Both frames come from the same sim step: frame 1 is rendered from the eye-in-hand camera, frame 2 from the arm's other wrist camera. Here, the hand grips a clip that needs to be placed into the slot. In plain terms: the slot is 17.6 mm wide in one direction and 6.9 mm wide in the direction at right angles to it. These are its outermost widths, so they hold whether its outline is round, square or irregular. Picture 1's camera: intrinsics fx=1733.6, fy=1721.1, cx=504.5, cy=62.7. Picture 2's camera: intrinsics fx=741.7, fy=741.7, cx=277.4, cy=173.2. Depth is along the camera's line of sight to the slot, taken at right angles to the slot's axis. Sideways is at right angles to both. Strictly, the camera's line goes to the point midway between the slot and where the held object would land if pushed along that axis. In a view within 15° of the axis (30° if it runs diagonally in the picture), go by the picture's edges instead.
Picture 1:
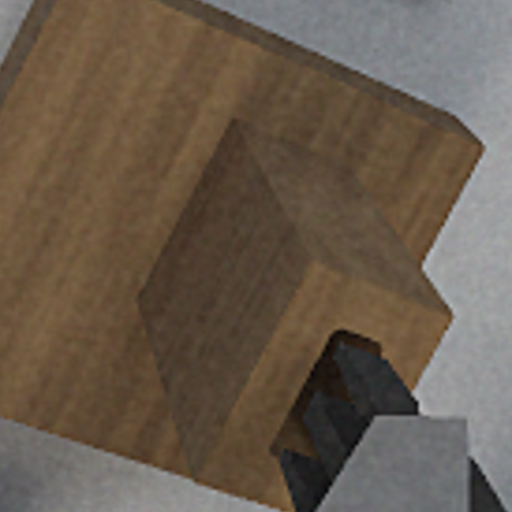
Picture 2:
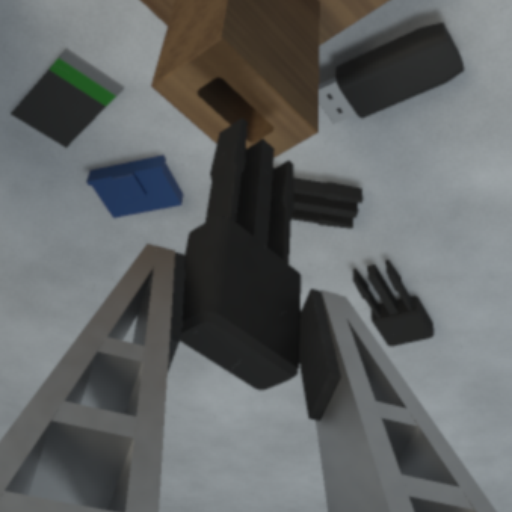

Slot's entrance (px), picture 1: [326, 399]
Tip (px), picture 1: [333, 410]
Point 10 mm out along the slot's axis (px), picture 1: [346, 440]
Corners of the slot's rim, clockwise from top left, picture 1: [335, 325], [386, 344], [316, 472], [265, 454]
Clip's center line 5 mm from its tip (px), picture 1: [343, 432]
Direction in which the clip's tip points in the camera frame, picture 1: [-0.32, -0.28, 0.91]
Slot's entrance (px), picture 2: [236, 111]
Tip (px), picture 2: [257, 149]
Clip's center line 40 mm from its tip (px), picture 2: [239, 321]
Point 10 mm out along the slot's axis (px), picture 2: [231, 143]
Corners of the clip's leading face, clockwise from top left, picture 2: [218, 133], [242, 117], [294, 164], [270, 178]
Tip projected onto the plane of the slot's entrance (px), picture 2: [260, 112]
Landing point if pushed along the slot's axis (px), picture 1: [310, 365]
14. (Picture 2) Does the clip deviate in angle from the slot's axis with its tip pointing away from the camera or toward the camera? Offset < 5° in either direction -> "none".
none
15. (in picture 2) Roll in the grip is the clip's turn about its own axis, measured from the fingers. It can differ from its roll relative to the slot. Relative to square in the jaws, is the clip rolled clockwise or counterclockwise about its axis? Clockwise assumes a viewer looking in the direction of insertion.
Clockwise
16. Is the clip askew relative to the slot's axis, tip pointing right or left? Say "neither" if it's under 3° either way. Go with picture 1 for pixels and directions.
neither
